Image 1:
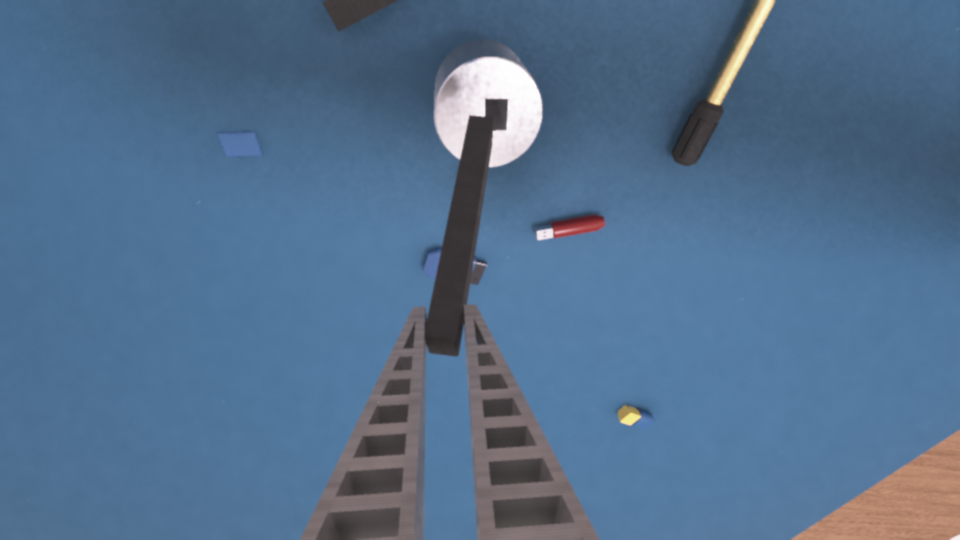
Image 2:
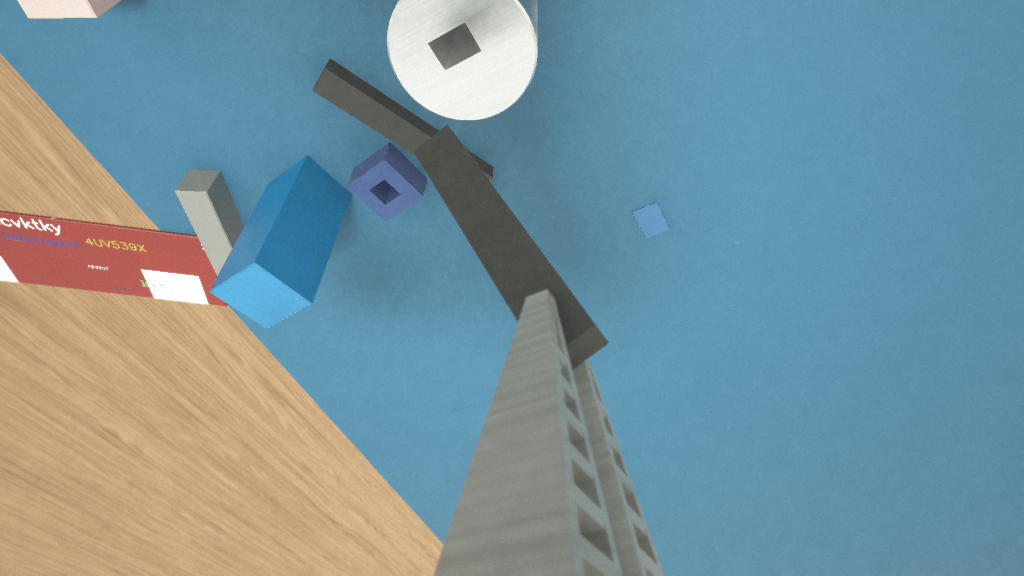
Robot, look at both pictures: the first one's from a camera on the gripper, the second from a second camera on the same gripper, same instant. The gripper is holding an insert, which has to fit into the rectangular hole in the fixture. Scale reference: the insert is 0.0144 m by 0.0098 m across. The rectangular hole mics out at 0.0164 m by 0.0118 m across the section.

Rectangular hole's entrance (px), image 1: [496, 115]
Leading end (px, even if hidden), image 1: [481, 129]
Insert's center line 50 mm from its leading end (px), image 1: [463, 226]
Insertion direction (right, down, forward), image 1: [-0.08, -0.60, 0.80]
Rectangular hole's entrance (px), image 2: [454, 47]
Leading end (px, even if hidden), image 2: [437, 147]
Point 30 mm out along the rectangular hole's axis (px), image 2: [445, 85]
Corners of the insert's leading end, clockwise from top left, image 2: [415, 150], [446, 126], [459, 143], [429, 167]
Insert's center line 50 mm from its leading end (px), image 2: [496, 234]
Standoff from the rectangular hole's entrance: 4.56 cm
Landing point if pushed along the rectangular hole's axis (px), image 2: [452, 82]
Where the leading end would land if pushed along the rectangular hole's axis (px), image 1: [474, 98]
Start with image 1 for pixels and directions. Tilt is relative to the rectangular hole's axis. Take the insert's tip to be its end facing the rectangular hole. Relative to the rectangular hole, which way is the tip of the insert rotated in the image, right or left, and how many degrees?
Right, 18 degrees
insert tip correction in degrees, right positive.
-18
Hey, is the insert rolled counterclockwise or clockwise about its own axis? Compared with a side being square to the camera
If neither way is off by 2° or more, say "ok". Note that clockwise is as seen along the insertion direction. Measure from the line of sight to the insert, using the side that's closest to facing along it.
Counterclockwise
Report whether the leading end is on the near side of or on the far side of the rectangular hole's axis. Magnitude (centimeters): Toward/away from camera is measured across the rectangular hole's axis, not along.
Near side, 1.14 cm
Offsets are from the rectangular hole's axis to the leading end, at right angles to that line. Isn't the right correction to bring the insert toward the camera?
No
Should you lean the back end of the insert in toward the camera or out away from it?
toward
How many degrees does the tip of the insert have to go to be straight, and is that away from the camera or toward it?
20°, away from the camera
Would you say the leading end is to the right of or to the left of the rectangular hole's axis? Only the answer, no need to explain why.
Left
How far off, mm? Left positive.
8.3 mm
